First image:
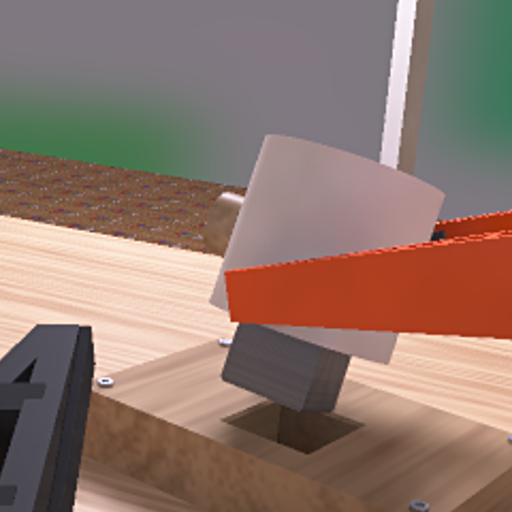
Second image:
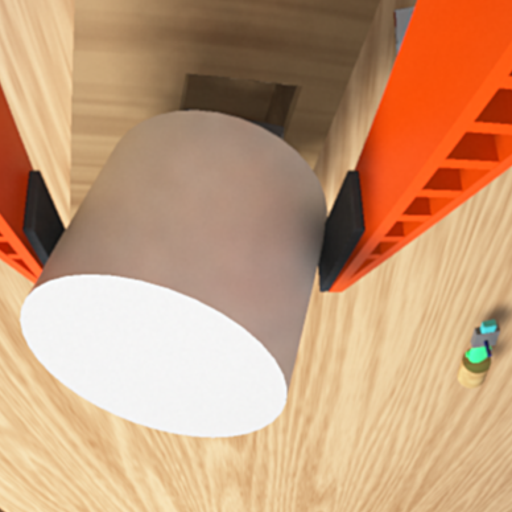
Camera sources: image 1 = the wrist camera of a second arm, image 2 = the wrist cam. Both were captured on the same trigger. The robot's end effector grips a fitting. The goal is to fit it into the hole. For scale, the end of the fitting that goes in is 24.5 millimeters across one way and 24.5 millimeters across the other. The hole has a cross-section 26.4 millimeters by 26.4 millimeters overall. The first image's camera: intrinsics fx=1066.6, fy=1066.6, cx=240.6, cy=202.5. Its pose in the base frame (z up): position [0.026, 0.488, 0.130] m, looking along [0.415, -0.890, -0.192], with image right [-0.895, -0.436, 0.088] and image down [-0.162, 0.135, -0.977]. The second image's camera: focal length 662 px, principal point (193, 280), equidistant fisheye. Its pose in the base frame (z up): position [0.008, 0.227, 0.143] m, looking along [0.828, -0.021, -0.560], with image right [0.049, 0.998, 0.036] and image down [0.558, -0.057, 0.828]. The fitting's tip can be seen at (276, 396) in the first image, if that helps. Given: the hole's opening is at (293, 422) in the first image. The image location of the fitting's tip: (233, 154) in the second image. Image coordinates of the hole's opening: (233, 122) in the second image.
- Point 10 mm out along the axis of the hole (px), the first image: (297, 387)
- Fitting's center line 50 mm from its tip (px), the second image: (172, 305)
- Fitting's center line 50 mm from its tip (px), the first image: (336, 220)
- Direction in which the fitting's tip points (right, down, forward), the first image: [-0.32, 0.95, -0.05]
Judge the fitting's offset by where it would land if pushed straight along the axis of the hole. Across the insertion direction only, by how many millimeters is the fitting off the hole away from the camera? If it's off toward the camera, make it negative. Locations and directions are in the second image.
+6 mm
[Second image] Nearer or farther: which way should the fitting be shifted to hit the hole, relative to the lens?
Nearer
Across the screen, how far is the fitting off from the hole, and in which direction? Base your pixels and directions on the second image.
1 mm to the left
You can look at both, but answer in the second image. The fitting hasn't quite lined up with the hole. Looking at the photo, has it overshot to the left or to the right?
It has overshot to the left.
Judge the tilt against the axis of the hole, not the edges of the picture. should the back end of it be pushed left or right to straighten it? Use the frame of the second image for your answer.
right
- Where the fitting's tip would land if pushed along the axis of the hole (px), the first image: (275, 416)
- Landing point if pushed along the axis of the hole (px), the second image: (231, 139)
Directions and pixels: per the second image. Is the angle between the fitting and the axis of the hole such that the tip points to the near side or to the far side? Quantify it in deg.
Far side, 8.3°
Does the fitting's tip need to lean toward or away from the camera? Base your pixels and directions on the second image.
It needs to lean toward the camera.
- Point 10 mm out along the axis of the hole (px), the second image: (237, 150)
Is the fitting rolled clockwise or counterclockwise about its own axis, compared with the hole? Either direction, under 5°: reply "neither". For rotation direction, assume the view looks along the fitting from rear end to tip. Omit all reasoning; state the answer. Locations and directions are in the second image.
Counterclockwise
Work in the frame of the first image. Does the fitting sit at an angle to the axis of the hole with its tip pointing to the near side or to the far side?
Near side
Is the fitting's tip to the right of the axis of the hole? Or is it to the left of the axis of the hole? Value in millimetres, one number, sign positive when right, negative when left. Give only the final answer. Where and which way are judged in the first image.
-5
